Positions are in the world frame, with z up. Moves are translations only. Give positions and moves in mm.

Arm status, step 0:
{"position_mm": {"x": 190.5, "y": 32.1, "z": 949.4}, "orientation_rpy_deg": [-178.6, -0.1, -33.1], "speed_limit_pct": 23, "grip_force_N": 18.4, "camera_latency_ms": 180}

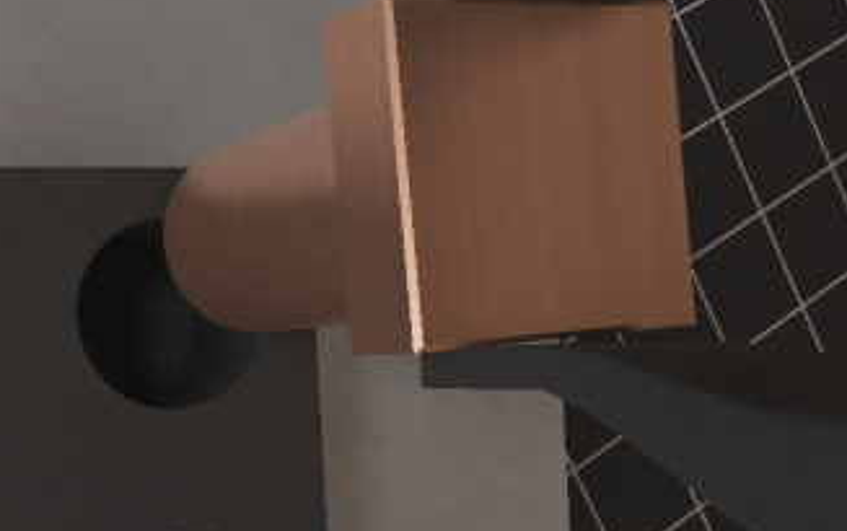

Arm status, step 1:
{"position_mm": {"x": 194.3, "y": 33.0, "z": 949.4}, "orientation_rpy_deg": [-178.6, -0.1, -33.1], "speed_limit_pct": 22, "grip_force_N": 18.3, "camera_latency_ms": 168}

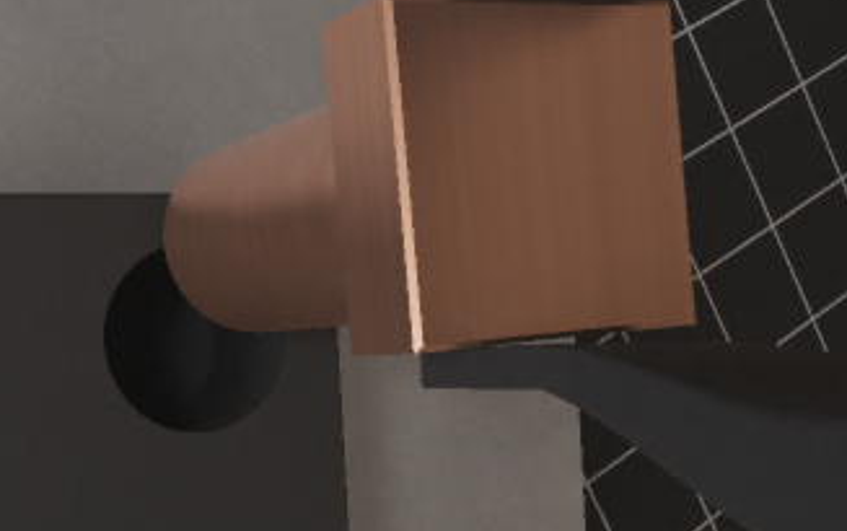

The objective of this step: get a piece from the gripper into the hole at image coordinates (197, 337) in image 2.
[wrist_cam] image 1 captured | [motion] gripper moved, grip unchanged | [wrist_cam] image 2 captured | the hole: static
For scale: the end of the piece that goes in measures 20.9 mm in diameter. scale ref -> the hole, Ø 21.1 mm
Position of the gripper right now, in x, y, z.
{"x": 194.3, "y": 33.0, "z": 949.4}
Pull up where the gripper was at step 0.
{"x": 190.5, "y": 32.1, "z": 949.4}
